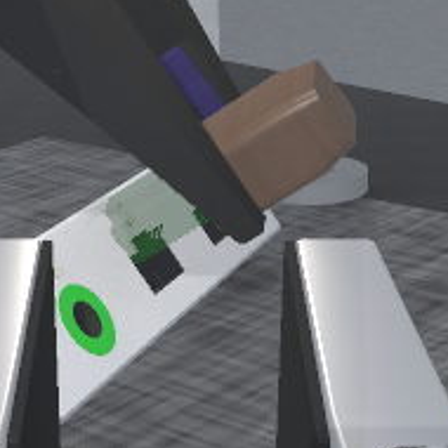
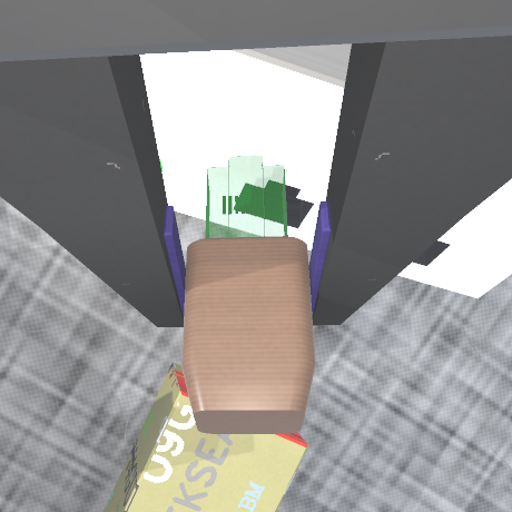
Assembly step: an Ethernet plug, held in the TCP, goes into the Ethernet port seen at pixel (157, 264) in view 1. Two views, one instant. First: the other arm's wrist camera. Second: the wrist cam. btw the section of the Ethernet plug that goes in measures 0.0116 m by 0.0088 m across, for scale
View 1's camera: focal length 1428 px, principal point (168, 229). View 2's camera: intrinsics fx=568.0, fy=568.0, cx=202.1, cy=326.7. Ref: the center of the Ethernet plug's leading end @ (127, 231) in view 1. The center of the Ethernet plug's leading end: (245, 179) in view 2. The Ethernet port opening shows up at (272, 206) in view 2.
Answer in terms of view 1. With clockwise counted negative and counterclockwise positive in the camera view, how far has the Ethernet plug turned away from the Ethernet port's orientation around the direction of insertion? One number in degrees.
+18°
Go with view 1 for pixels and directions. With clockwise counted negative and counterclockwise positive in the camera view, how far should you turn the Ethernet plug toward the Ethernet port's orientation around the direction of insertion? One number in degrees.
-18°
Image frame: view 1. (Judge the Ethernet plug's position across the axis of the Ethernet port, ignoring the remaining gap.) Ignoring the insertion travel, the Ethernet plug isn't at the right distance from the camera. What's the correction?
Move it farther from the camera.
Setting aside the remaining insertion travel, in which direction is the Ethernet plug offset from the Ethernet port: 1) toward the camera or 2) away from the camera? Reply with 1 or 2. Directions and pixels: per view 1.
1
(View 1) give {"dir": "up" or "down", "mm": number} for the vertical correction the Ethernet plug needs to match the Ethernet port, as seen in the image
{"dir": "down", "mm": 7}
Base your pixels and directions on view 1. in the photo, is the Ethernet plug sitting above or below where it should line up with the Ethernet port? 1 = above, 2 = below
1
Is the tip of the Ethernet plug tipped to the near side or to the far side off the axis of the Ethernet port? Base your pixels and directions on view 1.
near side
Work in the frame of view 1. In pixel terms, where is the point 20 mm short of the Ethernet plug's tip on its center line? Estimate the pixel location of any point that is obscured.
(230, 166)
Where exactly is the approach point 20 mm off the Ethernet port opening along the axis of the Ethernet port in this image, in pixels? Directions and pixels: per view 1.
(251, 204)
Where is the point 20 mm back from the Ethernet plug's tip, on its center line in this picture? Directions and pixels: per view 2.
(247, 291)
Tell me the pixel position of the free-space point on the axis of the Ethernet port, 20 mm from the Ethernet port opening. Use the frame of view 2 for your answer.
(260, 305)
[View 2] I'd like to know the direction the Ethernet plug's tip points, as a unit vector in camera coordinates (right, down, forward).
[0.02, -0.90, 0.43]
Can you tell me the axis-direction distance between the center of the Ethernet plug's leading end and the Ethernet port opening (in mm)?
3
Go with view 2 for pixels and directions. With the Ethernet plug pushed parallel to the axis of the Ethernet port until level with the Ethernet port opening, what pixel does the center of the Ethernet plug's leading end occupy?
(247, 166)
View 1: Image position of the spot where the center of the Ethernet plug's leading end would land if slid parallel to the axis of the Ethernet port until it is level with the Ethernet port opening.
(114, 240)
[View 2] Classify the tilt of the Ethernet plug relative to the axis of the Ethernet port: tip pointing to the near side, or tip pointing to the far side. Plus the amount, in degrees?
3° to the near side
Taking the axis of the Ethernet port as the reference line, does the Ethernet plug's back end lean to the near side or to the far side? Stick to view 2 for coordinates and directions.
far side
